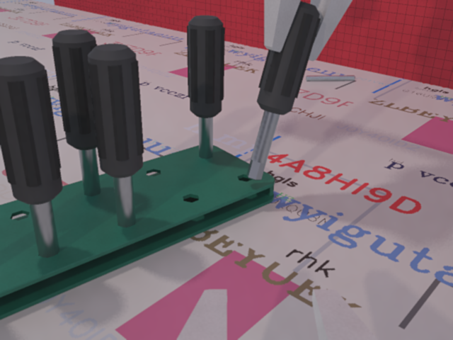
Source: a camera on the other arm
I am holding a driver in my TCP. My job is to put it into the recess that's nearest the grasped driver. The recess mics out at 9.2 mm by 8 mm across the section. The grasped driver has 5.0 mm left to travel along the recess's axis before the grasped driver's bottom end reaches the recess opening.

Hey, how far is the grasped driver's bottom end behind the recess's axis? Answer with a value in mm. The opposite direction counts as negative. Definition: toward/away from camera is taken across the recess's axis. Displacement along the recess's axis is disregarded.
-9
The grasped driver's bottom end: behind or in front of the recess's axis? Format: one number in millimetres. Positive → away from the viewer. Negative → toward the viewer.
-9
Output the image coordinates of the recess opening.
(245, 177)
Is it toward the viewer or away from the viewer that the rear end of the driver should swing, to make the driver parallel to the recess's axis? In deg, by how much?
toward, 12.3°
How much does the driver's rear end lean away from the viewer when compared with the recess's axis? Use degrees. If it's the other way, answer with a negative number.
12.3
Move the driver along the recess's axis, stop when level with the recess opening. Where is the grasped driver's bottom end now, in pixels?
(253, 186)
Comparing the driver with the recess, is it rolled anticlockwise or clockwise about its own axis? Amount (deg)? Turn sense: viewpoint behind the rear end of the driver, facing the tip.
Unclear from this view: somewhere between 20.0° clockwise and 9.0° anticlockwise. A closer look or another angle would help.
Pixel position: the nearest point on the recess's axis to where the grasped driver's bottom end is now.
(245, 170)
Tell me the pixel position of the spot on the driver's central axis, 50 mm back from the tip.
(279, 87)
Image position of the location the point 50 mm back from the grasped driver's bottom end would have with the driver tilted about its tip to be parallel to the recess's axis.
(257, 88)
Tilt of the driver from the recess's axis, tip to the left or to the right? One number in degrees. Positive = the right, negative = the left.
-12.7
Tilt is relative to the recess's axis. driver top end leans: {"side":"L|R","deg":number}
{"side":"R","deg":12.7}
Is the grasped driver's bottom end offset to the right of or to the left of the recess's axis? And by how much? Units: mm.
right, 5 mm
